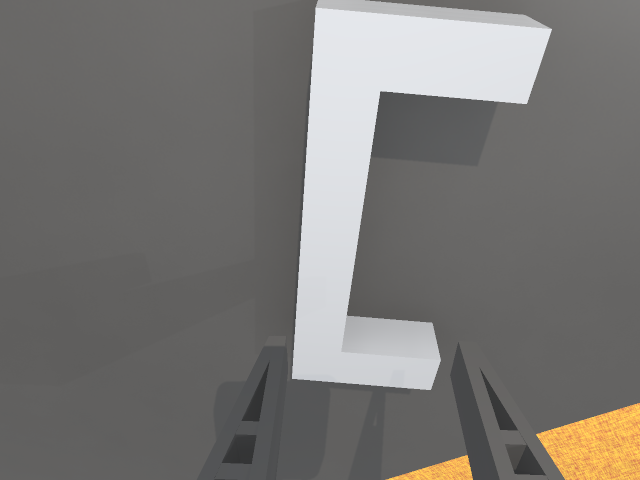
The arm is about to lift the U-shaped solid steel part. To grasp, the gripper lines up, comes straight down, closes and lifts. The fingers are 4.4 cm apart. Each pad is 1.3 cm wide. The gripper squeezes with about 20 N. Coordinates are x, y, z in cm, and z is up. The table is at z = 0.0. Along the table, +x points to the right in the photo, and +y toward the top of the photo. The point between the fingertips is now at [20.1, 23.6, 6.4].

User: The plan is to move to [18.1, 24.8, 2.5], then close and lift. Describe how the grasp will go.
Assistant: The fingers miss it, and close on air.

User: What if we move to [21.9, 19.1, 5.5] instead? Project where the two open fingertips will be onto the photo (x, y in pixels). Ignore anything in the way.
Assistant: [348, 424] and [481, 429]

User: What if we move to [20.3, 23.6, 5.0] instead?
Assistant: [301, 317] and [454, 321]
